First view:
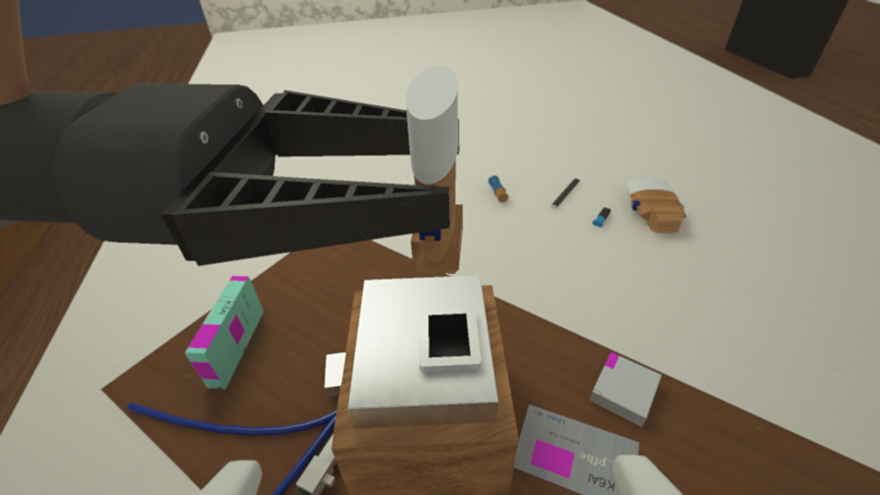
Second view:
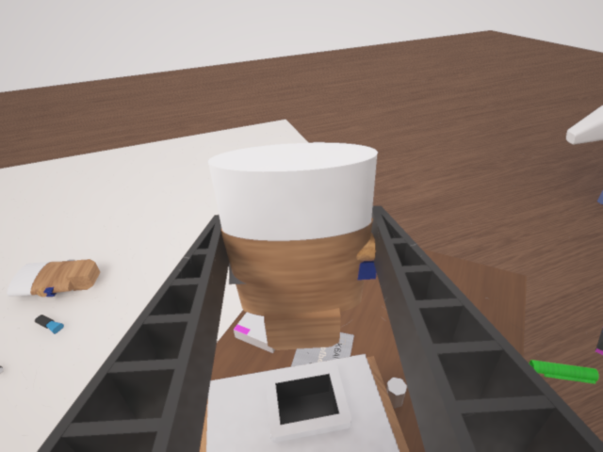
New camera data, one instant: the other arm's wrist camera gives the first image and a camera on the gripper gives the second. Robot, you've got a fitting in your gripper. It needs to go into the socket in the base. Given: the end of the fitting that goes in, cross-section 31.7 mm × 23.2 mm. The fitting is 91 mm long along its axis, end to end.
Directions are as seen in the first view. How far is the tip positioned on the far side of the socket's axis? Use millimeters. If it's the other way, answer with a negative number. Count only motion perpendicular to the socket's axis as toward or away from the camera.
-0.1

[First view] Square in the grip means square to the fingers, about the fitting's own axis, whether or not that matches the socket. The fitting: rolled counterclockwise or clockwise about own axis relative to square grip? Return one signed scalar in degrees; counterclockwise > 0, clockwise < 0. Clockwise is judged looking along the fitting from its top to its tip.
0

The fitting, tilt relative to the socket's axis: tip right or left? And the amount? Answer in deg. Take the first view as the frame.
0°

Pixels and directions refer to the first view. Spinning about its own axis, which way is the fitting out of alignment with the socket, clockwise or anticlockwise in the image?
It's out clockwise.

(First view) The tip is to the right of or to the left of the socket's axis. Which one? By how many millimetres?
left, 3.8 mm
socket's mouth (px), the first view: (448, 334)
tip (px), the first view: (439, 257)
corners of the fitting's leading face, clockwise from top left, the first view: (425, 241), (457, 243), (454, 274), (419, 272)
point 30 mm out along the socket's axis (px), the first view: (447, 302)
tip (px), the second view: (303, 332)
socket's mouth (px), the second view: (306, 397)
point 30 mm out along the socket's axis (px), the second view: (304, 368)
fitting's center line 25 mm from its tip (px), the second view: (301, 295)
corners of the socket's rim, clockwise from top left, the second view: (275, 383), (329, 373), (339, 413), (280, 425)
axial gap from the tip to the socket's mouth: 65.8 mm
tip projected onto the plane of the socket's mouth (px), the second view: (307, 404)
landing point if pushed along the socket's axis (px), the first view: (442, 334)
